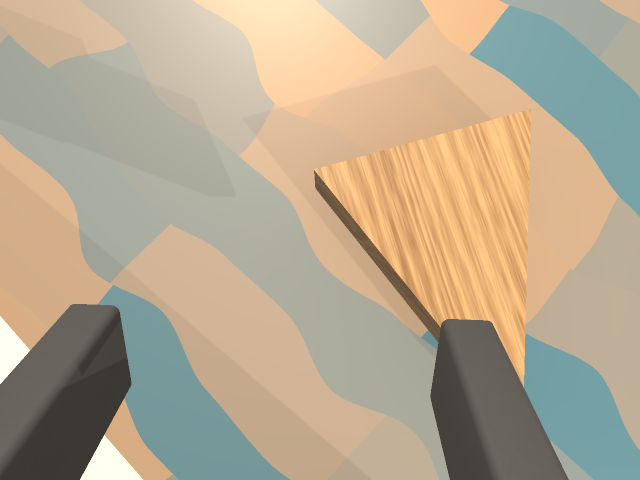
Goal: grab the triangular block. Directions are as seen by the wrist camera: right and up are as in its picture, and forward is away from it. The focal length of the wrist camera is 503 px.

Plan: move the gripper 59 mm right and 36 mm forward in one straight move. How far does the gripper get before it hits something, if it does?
All the way

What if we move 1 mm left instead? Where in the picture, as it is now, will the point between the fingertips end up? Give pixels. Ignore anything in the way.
(275, 351)

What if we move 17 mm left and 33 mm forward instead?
(233, 326)
